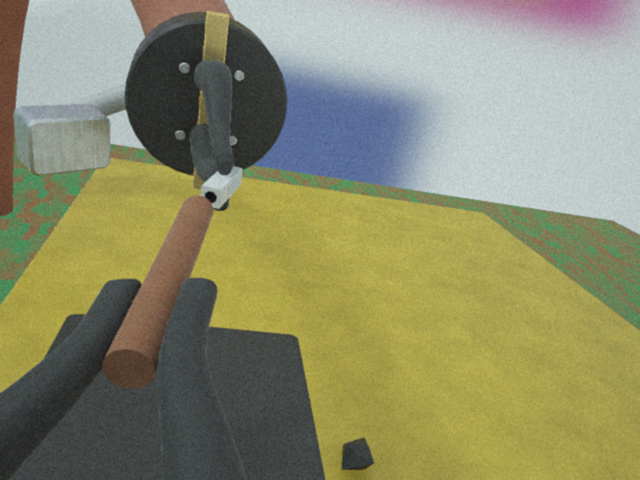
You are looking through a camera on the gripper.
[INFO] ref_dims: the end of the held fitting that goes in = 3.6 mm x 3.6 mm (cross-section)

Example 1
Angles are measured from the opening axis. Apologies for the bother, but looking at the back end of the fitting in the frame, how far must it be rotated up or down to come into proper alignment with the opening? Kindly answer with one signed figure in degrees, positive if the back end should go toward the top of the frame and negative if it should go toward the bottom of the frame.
+2°

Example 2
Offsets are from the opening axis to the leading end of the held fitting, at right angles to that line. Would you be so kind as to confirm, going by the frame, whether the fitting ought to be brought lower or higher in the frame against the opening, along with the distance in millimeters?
Lower, 2.9 mm

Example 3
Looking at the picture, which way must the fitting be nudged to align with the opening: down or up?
Down

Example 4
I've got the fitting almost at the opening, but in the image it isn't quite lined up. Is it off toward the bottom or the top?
top

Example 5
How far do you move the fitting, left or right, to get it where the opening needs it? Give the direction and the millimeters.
1.3 mm left

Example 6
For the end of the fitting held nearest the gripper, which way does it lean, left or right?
right

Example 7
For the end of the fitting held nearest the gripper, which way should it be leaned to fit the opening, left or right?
left
